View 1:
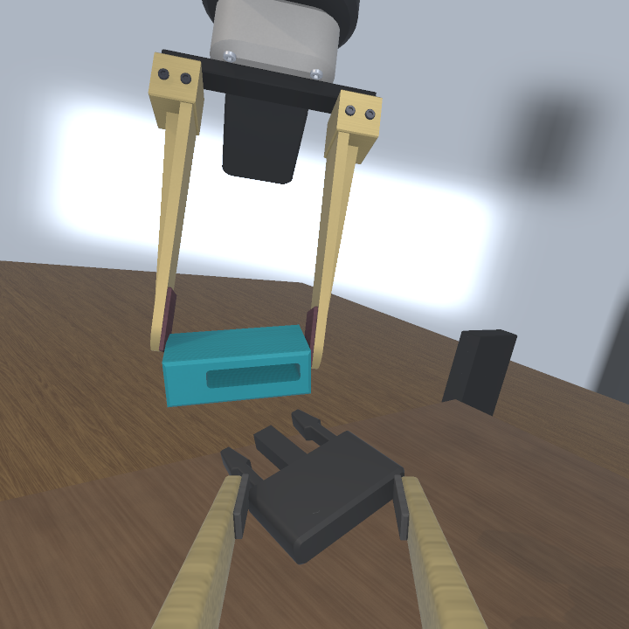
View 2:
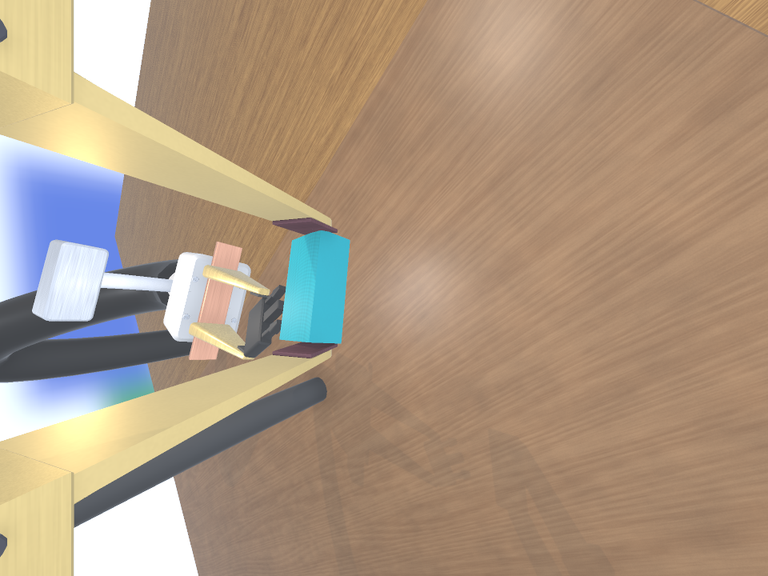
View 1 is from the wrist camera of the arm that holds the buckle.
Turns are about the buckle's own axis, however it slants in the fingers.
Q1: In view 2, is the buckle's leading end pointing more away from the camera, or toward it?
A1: Toward

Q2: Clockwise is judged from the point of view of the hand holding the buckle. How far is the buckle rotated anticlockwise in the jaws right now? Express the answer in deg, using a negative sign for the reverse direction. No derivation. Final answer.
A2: 9

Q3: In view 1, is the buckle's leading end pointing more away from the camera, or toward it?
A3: Away

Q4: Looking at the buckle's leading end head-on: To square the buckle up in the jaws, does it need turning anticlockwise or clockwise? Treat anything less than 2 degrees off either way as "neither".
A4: Anticlockwise
